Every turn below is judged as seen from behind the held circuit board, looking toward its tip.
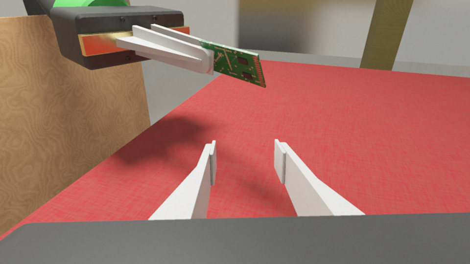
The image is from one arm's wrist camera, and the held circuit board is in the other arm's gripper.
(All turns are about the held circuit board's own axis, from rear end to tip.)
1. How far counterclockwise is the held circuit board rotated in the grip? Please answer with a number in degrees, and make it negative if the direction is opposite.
-31
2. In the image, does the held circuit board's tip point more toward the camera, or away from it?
Toward
